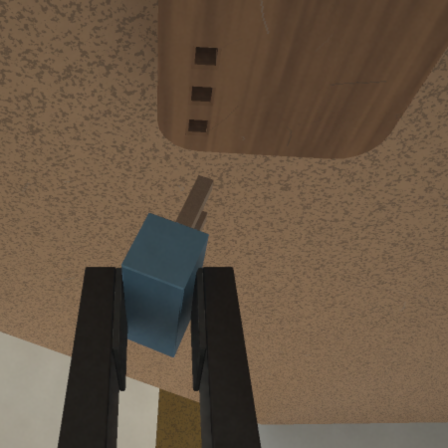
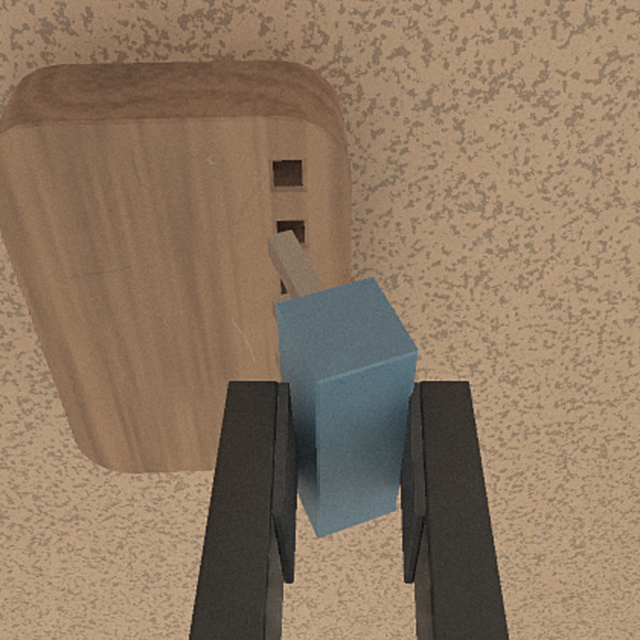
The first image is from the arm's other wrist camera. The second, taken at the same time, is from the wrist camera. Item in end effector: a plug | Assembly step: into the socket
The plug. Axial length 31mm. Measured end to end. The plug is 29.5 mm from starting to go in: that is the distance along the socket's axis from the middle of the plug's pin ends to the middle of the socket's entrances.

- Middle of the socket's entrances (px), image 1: (201, 96)
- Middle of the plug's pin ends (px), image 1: (200, 214)
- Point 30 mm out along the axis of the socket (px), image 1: (197, 198)
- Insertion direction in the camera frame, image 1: [0.06, -0.93, 0.35]
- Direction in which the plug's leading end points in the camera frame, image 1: [0.39, -0.82, 0.42]
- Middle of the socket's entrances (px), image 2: (290, 234)
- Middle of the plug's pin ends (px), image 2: (283, 303)
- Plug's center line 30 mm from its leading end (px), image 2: (360, 452)
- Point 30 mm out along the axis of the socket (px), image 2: (294, 343)
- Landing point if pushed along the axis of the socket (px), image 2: (281, 196)
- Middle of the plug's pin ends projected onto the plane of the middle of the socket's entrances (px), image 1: (204, 118)

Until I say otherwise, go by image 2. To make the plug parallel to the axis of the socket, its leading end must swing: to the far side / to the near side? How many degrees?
Far side, 5.9°

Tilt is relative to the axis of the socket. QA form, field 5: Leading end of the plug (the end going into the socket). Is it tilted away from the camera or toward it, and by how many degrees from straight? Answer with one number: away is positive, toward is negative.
-5.9°

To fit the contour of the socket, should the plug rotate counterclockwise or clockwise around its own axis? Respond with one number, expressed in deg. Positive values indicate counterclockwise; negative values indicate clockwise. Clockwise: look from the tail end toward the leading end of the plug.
-0.4

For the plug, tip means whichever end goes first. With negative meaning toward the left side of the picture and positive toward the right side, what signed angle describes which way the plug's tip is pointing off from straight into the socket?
-19.4°

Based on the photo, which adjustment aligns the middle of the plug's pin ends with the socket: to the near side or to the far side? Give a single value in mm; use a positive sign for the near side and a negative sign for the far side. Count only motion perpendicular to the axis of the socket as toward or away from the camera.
-7.8

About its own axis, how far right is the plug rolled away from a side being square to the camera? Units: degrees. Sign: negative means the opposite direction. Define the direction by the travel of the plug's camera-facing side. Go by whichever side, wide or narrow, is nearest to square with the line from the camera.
17.1

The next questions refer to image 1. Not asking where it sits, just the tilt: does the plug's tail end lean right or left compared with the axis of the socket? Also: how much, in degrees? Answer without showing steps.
Left, 18.9°

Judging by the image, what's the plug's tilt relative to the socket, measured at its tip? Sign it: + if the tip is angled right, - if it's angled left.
18.9°
